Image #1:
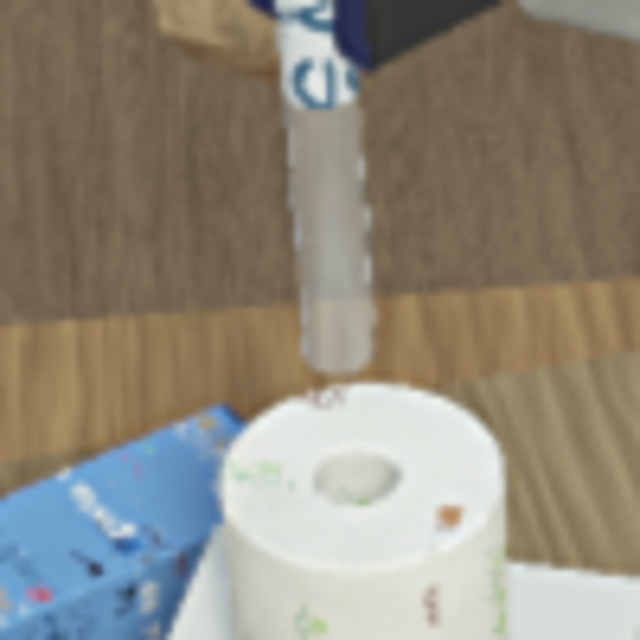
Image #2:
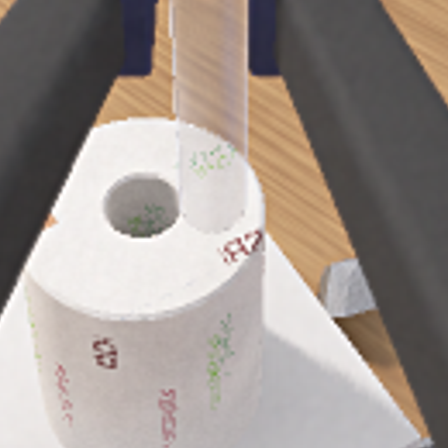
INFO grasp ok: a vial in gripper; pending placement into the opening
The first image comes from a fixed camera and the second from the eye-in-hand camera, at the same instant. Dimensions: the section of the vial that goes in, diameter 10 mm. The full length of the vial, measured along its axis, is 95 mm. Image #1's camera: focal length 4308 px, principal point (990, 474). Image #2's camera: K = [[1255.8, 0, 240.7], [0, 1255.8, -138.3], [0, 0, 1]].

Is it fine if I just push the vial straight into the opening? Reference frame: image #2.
No. Shift the vial 10.6 mm left and 9.8 mm to the far side. Then push it straight in.
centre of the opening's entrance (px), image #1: (355, 474)
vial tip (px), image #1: (340, 354)
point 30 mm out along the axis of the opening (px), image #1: (343, 310)
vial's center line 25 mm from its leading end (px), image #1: (330, 216)
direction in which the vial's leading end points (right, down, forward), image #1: [-0.04, 0.75, 0.66]
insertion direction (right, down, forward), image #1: [-0.04, 0.75, 0.66]
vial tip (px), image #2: (212, 208)
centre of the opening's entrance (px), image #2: (143, 204)
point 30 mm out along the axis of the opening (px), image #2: (134, 70)
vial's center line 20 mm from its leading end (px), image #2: (210, 115)
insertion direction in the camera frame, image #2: [0.00, 0.81, 0.59]
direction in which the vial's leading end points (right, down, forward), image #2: [0.00, 0.81, 0.59]
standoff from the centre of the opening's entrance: 10.1 mm
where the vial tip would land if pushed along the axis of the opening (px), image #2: (213, 251)
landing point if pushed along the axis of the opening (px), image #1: (344, 408)
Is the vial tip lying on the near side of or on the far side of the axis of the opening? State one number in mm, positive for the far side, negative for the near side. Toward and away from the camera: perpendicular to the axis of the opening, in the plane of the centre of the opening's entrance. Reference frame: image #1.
14.4
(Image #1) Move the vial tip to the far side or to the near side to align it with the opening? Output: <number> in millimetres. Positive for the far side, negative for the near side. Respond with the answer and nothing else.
-14.4
